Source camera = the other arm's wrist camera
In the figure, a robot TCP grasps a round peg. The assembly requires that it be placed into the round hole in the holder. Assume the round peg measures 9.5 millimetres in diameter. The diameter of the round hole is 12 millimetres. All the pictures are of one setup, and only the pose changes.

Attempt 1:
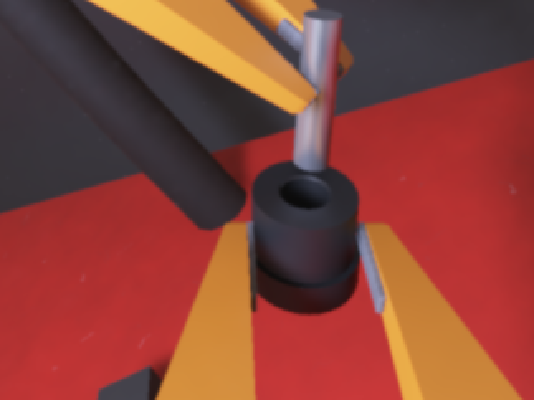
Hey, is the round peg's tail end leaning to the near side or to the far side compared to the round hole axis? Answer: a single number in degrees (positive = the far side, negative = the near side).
3.3
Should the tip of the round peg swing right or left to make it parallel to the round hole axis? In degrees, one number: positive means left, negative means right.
-1.3
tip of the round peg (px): (311, 161)

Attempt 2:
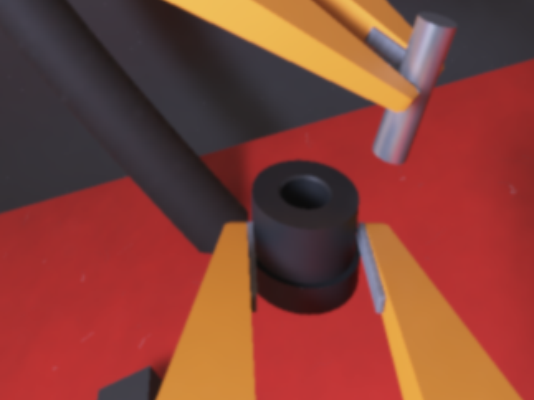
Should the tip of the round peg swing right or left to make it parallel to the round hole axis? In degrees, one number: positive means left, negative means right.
-11.3
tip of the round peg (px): (389, 153)

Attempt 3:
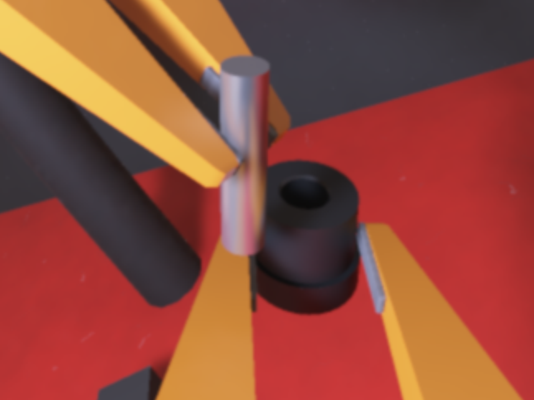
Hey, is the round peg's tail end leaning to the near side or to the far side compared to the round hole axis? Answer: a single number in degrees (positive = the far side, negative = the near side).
0.0
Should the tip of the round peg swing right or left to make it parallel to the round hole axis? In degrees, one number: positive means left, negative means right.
0.0
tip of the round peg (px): (243, 238)

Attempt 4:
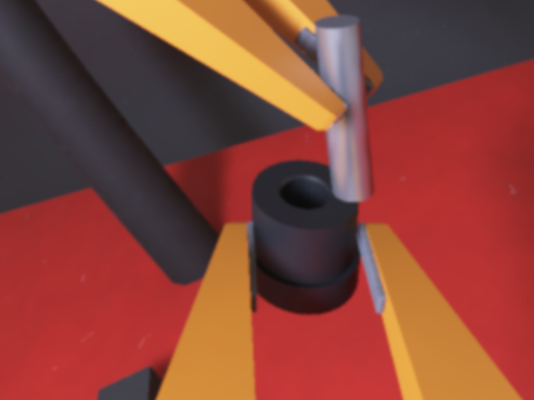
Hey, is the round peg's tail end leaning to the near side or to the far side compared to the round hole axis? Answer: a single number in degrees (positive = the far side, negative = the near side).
3.2
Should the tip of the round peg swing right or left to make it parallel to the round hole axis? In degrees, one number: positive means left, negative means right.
8.8
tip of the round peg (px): (353, 189)

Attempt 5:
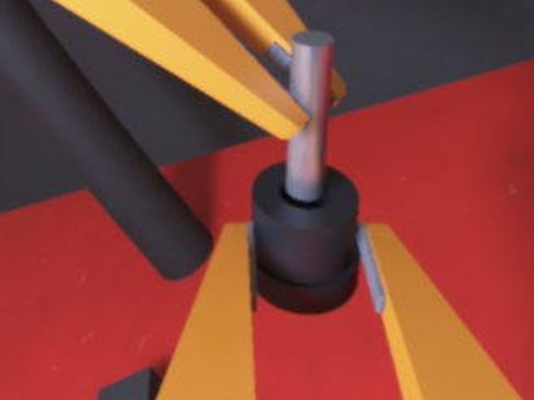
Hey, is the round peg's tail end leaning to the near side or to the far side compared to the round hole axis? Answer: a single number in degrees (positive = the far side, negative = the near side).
0.0
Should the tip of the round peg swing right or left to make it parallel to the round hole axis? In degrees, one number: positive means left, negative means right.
0.0
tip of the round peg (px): (305, 188)

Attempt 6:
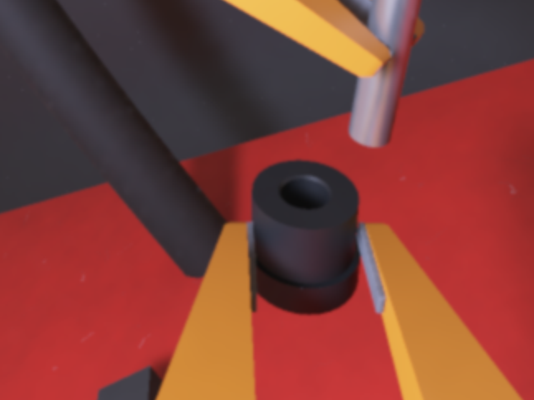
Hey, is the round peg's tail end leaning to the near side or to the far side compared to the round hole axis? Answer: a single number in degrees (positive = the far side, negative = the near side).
-3.3
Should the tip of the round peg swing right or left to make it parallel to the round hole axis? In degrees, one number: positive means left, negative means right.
-4.6
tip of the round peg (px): (369, 133)

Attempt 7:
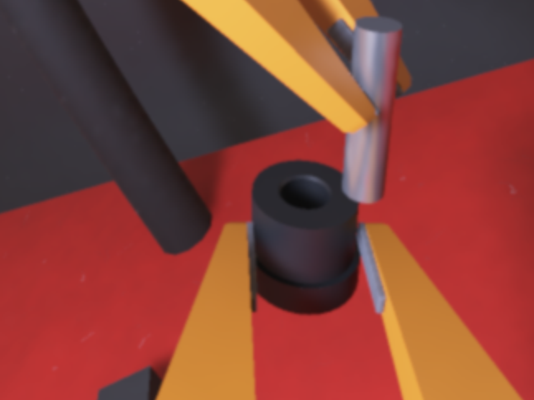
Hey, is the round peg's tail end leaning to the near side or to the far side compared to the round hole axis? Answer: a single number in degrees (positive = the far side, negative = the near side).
0.0
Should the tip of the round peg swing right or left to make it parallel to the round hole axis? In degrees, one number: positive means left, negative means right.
0.0
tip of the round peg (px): (363, 189)

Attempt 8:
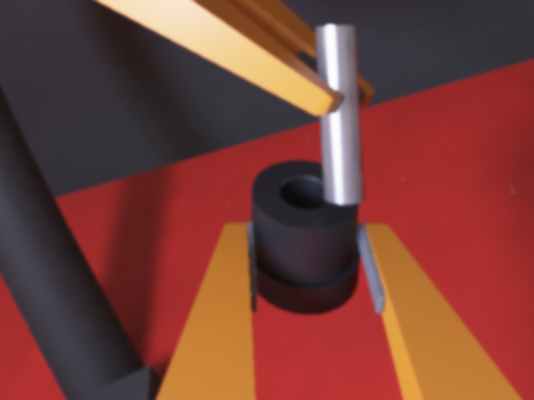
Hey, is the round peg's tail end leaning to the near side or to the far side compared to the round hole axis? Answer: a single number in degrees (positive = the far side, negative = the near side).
24.0
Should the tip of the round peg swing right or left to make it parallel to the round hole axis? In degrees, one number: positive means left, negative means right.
6.6
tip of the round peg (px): (344, 198)
